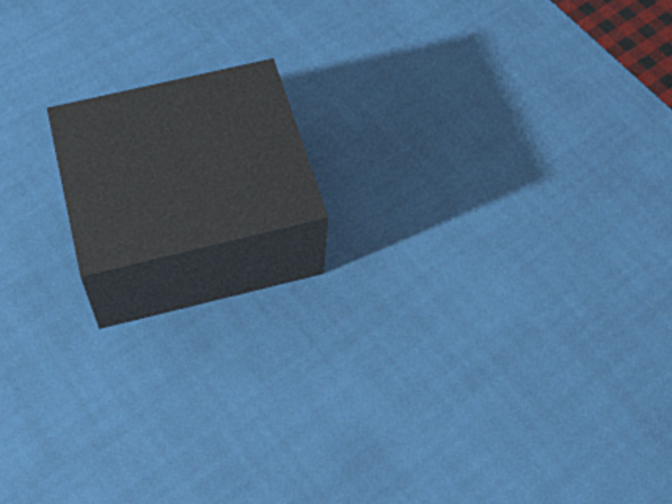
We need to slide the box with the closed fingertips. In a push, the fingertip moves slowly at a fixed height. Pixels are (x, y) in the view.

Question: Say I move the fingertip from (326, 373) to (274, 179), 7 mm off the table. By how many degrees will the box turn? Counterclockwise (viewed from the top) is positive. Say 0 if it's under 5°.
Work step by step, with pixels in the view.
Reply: In the view, it goes mostly up.
The center of mass is at (187, 192). Projected to the push's height, it's at (190, 213).
The push's line passes right of the center of mass.
Pushing up, right of the center of mass, turns it counterclockwise.
Answer: 43
